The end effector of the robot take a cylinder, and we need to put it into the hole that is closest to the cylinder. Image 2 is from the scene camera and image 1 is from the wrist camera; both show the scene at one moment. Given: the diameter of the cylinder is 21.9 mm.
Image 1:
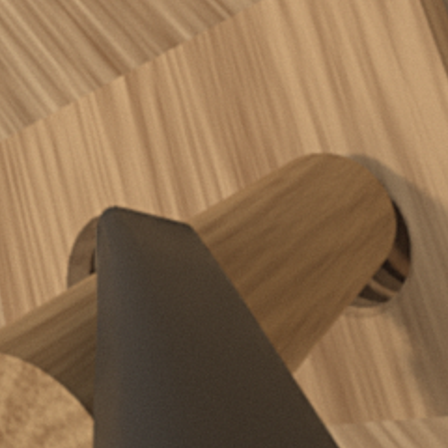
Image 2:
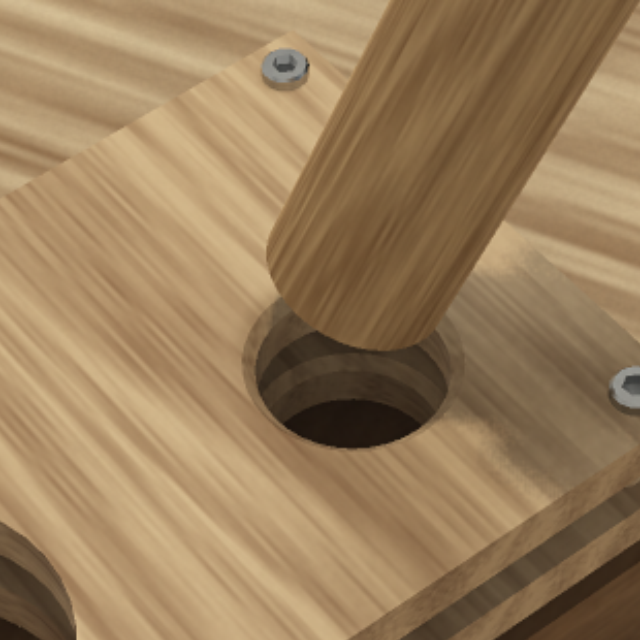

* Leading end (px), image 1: (326, 218)
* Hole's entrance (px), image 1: (346, 242)
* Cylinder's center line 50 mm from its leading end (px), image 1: (211, 316)
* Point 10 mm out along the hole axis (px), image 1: (311, 249)
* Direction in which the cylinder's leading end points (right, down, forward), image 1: [0.51, -0.07, 0.86]
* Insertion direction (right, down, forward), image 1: [0.78, 0.01, 0.63]
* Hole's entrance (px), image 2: (353, 361)
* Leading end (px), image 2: (356, 274)
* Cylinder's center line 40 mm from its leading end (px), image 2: (499, 23)
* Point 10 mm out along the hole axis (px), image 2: (354, 306)
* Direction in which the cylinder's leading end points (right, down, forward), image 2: [-0.31, 0.53, 0.79]
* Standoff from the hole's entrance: 8.7 mm
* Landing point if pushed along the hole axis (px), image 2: (355, 322)
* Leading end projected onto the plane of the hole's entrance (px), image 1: (357, 212)
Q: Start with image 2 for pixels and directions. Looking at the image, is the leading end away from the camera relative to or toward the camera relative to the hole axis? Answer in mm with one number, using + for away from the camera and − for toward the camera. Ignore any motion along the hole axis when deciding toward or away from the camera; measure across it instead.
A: 5.8
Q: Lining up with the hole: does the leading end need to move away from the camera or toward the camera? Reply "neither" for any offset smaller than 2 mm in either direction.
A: Toward
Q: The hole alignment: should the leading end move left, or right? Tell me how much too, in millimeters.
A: Left, 0.2 mm
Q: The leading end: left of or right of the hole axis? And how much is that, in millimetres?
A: Right, 0.2 mm
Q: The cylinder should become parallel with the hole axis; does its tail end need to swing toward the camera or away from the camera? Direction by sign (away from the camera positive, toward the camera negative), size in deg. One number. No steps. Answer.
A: -2
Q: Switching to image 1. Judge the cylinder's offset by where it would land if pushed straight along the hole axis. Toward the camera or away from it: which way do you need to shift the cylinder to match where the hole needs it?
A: Away
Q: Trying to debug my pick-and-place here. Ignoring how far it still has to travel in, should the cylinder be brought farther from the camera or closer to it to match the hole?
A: Farther
